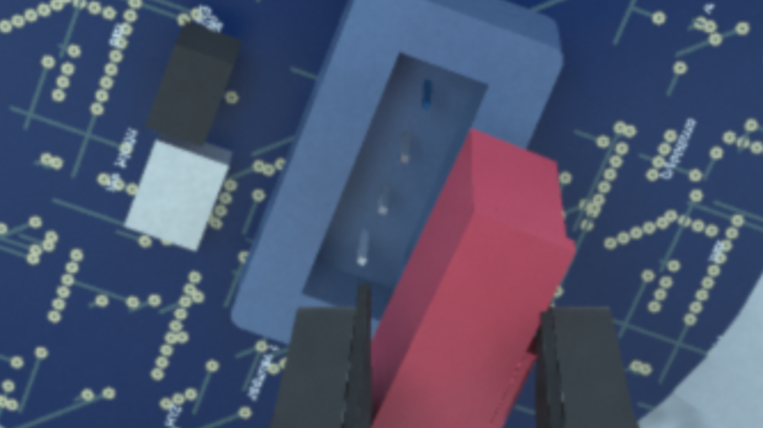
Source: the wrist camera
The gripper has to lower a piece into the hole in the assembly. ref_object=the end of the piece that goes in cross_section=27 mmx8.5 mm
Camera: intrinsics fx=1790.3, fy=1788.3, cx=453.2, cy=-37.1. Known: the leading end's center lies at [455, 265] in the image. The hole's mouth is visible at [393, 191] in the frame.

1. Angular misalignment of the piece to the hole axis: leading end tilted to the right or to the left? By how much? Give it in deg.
0.0°

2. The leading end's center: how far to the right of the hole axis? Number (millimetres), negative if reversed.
6.2

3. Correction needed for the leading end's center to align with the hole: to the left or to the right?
left

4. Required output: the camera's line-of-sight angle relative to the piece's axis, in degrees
27.1°

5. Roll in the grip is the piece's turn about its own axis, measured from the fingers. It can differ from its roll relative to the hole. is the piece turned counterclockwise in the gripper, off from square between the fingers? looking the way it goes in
no

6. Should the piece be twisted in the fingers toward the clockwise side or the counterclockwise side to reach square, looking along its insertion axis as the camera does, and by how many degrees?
the counterclockwise side, 23.4 degrees

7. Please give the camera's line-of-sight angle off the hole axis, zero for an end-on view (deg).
24.8°

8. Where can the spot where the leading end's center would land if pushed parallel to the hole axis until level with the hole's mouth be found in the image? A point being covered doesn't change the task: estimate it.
[455, 221]

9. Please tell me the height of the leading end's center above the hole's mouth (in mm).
9.4 mm

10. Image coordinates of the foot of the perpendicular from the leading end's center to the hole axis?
[389, 233]

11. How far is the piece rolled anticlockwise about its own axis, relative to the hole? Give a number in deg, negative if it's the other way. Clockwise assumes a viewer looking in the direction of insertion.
-2.0

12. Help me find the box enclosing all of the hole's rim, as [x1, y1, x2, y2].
[300, 51, 489, 323]

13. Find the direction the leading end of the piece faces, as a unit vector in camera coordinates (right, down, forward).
[0.00, -0.30, 0.95]

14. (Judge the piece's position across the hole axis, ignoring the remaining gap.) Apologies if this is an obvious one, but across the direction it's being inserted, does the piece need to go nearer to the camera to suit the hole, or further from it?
nearer

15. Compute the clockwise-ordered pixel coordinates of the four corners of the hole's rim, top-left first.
[399, 51], [489, 84], [387, 323], [300, 293]

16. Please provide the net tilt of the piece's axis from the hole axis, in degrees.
0.0°
